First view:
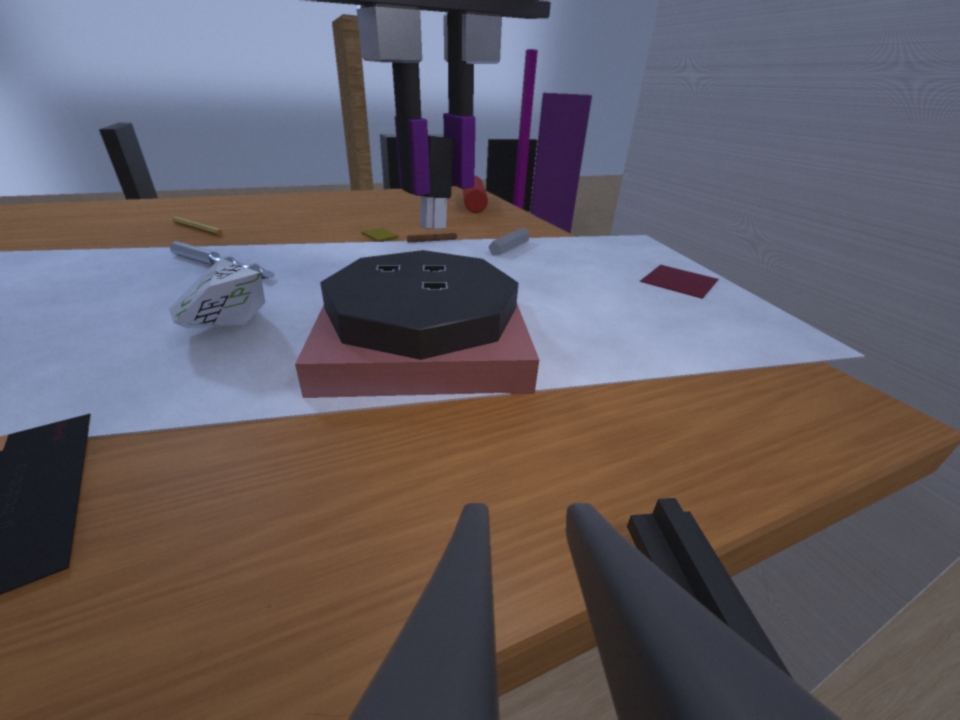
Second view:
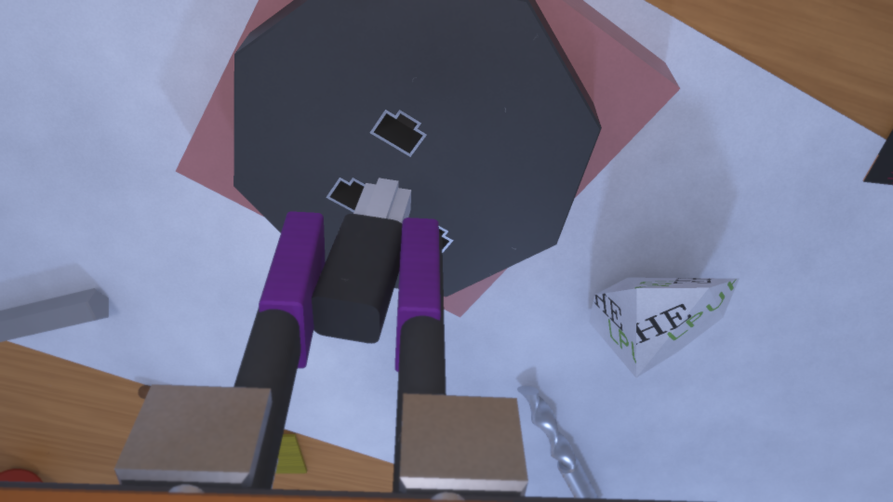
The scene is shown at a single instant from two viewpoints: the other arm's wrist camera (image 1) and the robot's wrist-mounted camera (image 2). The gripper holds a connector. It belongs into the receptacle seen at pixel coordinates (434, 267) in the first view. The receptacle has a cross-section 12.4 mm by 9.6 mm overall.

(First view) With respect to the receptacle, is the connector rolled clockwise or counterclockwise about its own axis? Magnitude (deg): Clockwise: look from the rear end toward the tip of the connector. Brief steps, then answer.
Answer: Across its tip, its midline runs from (423, 227) to (442, 227)
Matched to the receptacle, that would run from (421, 226) to (444, 228)
So it's rolled about 30° counterclockwise
Answer: counterclockwise, 30°
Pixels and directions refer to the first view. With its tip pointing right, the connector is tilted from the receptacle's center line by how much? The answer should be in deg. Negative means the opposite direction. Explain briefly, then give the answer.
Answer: Tip at (433, 227)
30 mm back along its center line: (435, 164)
If it were straight, that would be at (431, 165)
The difference has a component of 3.3 px right
At about 2.06 px/mm, that's 3.3 / 2.06 = 1.6 mm
Its rear end leans asin(1.6 / 30) = 3° that way, so its tip points left
Answer: -3
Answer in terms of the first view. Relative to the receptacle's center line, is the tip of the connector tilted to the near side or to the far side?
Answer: near side
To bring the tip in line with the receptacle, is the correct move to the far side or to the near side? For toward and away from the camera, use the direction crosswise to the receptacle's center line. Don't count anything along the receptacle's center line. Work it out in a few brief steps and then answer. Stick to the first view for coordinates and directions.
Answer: The first view: tip at (433, 227), receptacle at (434, 267)
The second view: tip at (388, 196), receptacle at (352, 198)
Let g be the gap along the axis, d the offset away from the first view's camera, and s the offset to the right in the first view
s ≈ -0.4 mm
In the first view it looks 20.6 mm out along the axis: 0.94 g + 0.35 d = 20.6
In the second view it looks -2.8 mm out along the axis: 0.57 g + 0.78 d - 0.25 s = -2.8
Solving: g = 32.0 mm, d = -27.1 mm
Answer: far side
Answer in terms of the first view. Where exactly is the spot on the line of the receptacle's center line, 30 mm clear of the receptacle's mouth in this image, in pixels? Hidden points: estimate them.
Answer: (433, 218)
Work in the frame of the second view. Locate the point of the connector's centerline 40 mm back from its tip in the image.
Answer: (347, 314)
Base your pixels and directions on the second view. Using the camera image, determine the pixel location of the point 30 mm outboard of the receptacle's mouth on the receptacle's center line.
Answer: (337, 258)
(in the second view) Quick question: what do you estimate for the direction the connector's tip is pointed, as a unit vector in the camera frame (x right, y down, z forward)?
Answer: [0.16, -0.69, 0.71]
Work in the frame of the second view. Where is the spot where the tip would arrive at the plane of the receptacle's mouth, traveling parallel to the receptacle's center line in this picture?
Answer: (399, 135)
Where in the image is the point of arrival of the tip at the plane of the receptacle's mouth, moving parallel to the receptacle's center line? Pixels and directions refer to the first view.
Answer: (433, 285)
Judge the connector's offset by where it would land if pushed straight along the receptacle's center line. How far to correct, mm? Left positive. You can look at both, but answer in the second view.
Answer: 9.6 mm
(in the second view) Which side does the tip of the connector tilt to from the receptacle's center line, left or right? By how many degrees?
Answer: right, 6°
